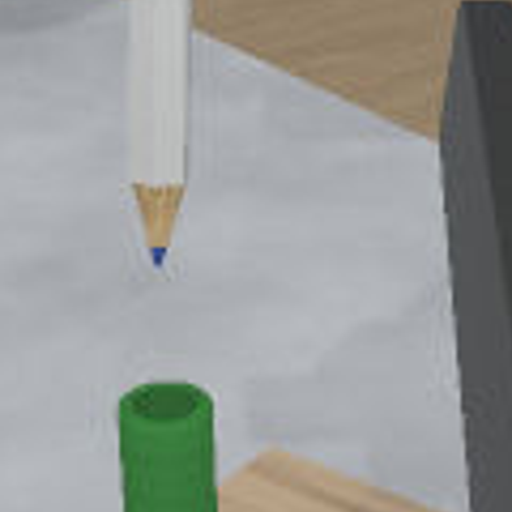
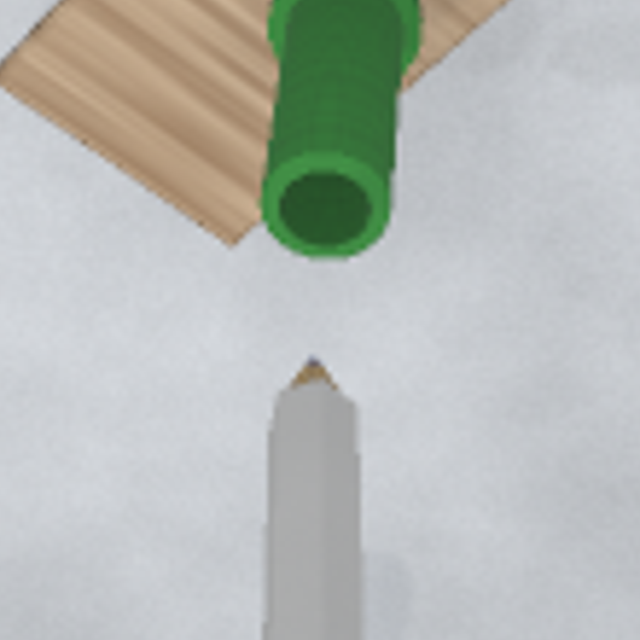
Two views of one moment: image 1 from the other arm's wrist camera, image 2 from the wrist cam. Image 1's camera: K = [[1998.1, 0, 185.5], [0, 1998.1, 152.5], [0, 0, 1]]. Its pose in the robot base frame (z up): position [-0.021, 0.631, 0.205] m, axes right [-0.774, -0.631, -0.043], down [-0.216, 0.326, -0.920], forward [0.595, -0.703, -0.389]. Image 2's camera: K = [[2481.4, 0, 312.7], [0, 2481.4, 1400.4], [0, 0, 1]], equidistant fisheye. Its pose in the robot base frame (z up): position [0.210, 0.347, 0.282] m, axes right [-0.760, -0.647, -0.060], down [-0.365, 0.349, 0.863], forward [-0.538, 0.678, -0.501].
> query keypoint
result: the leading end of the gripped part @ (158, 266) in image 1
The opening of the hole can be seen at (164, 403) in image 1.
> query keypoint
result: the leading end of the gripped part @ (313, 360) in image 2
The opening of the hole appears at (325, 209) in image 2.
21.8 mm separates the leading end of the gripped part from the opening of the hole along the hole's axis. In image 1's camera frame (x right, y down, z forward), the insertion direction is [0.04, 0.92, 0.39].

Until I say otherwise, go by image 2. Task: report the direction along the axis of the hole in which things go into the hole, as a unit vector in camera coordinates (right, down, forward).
[0.06, -0.86, 0.50]
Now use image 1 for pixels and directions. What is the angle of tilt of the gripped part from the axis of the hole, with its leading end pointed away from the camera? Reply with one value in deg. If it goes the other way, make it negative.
-9
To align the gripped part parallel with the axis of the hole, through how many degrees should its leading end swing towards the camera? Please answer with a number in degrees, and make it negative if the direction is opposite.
-9
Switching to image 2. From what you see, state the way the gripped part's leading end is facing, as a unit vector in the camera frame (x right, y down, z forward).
[0.00, -0.78, 0.63]
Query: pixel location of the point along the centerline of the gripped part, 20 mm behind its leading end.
(313, 464)
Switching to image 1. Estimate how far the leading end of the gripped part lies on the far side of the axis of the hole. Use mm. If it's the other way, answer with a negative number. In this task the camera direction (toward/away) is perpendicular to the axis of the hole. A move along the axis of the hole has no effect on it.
-3
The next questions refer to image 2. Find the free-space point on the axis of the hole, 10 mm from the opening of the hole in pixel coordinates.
(319, 264)
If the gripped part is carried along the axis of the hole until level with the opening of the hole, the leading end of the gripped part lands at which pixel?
(326, 234)
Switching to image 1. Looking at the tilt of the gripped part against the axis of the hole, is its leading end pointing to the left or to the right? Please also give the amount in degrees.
left, 4°
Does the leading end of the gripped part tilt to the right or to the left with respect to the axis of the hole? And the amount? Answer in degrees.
left, 4°
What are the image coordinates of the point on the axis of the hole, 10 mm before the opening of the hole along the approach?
(161, 336)
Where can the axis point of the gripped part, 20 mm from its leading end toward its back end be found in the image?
(159, 113)
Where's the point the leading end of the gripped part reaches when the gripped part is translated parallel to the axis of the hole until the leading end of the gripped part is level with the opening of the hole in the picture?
(166, 414)
